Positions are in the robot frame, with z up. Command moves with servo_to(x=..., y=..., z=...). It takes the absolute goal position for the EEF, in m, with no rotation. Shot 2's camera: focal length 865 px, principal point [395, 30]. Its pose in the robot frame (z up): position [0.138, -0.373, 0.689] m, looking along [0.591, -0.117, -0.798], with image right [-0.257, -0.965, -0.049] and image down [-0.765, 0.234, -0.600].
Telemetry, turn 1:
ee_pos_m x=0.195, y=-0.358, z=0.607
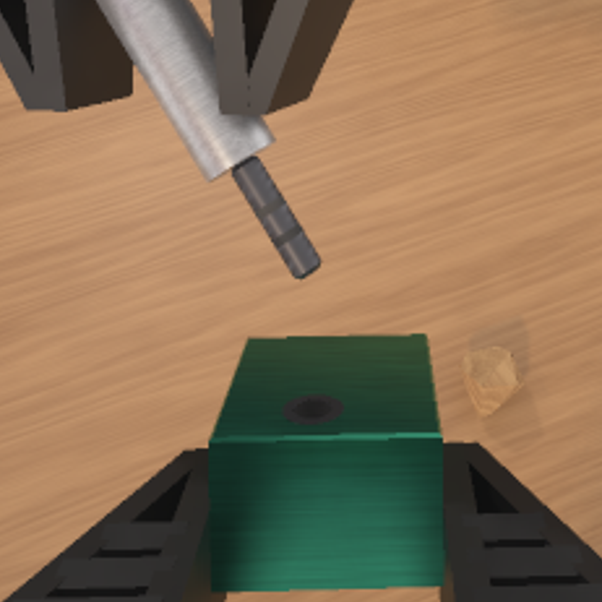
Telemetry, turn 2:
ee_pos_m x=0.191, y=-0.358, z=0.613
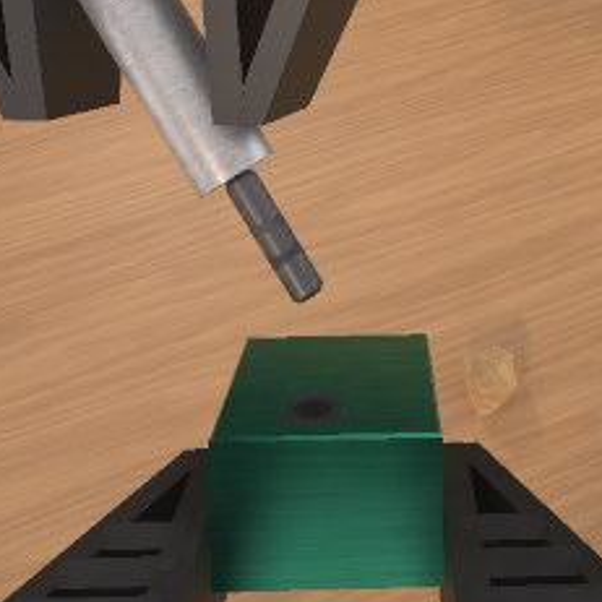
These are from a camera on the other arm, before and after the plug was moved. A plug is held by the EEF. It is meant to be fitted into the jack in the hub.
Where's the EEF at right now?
x=0.191, y=-0.358, z=0.613

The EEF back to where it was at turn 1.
servo_to(x=0.195, y=-0.358, z=0.607)
